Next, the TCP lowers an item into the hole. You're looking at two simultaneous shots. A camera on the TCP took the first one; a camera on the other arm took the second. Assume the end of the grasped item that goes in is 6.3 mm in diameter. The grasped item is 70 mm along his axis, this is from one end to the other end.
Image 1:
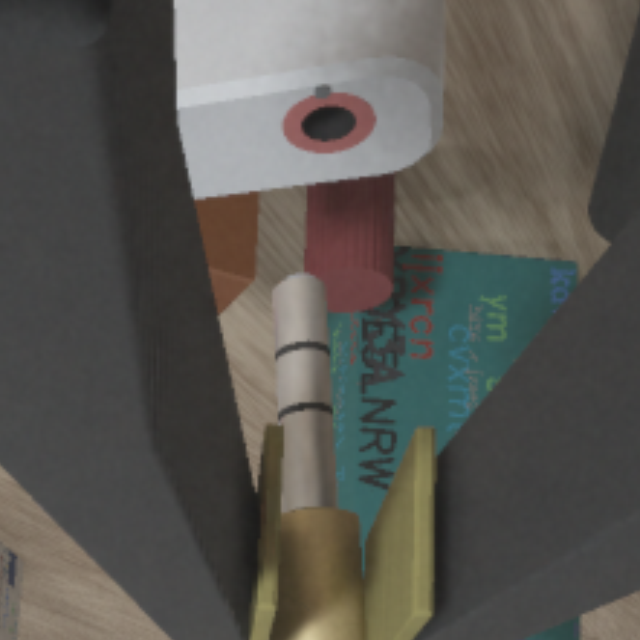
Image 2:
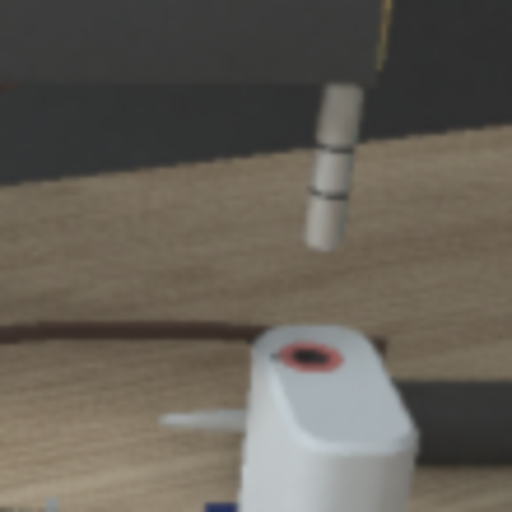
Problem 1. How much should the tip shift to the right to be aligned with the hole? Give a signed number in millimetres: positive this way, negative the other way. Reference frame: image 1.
+3
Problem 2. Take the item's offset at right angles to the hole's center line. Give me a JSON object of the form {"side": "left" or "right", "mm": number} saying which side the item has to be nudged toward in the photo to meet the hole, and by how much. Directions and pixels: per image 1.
{"side": "right", "mm": 3}
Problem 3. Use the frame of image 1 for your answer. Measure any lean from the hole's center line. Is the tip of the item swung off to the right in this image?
No.
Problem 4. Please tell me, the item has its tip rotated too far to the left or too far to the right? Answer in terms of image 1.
Too far to the left.
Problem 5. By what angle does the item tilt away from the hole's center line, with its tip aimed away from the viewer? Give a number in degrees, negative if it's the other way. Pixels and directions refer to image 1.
-2
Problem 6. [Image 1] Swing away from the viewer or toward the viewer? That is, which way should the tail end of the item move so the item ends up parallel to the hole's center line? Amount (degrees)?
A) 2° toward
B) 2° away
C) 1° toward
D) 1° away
A
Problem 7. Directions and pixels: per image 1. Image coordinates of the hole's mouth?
x=328, y=123
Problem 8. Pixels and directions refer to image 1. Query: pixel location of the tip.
x=298, y=283
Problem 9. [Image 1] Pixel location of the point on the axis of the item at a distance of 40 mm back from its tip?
x=315, y=606
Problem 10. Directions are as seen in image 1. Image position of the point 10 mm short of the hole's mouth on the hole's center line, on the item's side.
x=326, y=197
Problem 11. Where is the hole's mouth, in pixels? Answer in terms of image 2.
x=310, y=357
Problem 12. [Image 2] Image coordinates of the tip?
x=322, y=247
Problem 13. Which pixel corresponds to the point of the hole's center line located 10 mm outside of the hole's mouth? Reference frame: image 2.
x=316, y=304
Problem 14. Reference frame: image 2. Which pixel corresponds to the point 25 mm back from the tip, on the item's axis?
x=342, y=94
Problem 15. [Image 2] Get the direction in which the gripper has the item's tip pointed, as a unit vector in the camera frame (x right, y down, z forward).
[-0.10, 0.86, 0.50]
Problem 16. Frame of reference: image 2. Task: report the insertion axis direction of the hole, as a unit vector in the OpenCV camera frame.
[-0.08, 0.81, 0.58]
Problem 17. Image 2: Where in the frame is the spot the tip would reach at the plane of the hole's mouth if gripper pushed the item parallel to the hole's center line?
x=309, y=365
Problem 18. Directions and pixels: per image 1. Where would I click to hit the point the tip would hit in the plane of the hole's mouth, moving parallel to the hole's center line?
x=304, y=123
